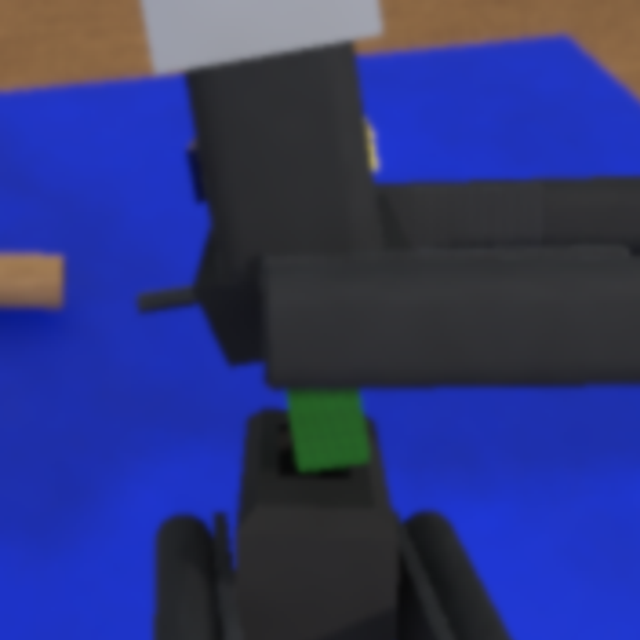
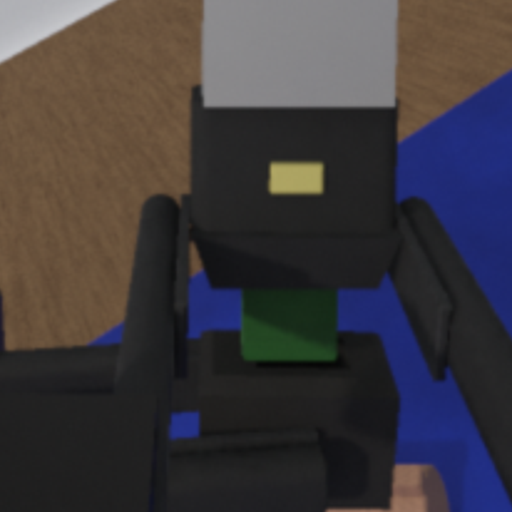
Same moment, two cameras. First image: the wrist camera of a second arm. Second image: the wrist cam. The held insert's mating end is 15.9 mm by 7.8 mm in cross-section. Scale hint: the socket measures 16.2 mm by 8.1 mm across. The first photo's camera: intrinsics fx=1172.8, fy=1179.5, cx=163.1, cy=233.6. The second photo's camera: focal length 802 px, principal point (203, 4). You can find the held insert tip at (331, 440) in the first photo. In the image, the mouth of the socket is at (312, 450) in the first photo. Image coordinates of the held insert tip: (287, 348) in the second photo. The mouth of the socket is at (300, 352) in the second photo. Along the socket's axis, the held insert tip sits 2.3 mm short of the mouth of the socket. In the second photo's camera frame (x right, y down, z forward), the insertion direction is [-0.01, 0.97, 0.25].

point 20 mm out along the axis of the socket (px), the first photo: (314, 283)
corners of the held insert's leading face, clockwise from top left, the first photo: (298, 420), (359, 412), (369, 462), (300, 471)
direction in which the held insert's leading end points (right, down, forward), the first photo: [0.18, 0.97, 0.19]
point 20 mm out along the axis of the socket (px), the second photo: (306, 251)
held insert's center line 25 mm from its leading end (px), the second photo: (289, 208)
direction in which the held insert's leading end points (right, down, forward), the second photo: [-0.01, 1.00, 0.09]
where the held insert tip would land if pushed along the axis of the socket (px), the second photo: (286, 360)
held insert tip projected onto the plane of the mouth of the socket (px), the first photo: (331, 459)
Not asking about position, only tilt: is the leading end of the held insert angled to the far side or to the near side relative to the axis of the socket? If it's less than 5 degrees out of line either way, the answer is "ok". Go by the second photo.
near side
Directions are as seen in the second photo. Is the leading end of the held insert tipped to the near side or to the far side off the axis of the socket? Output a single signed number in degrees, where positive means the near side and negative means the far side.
9
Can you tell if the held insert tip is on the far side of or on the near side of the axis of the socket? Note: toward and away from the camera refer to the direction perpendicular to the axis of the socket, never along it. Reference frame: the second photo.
near side
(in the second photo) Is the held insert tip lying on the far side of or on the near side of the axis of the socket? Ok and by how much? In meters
0.0024 m to the near side
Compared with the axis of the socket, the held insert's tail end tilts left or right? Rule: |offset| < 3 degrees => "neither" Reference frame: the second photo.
neither
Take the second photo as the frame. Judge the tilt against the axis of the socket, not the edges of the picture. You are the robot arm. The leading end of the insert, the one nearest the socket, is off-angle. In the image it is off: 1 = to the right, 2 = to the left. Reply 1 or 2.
1
